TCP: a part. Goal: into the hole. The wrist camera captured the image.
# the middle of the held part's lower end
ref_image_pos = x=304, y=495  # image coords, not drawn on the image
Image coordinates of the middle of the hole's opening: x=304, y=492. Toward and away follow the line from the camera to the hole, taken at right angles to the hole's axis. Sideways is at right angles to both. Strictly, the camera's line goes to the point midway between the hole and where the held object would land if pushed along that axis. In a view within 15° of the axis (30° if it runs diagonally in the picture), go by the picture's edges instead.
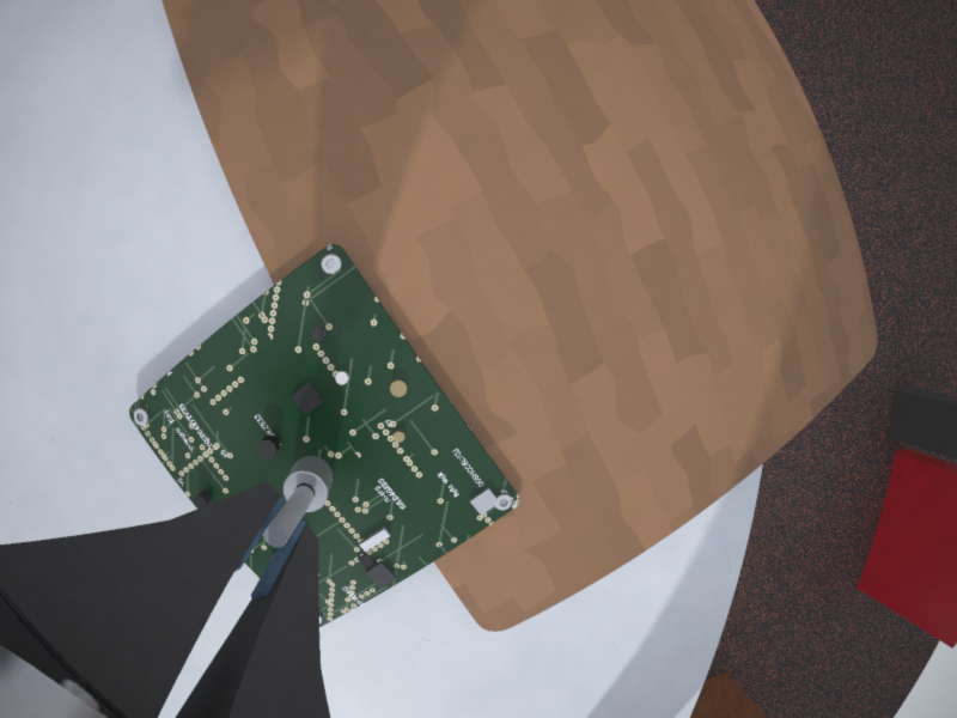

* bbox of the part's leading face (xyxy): [294, 485, 313, 504]
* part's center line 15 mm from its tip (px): x=290, y=515
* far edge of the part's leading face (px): x=300, y=503
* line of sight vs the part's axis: 26°
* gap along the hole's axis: 1.7 mm
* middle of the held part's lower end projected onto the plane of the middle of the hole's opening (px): x=305, y=492
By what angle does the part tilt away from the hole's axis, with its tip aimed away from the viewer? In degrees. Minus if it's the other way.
1
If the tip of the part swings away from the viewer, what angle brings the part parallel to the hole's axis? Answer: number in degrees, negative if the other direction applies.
-1
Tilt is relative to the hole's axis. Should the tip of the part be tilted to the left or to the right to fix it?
The tip should be tilted to the left.
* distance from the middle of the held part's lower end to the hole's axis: 0.1 mm
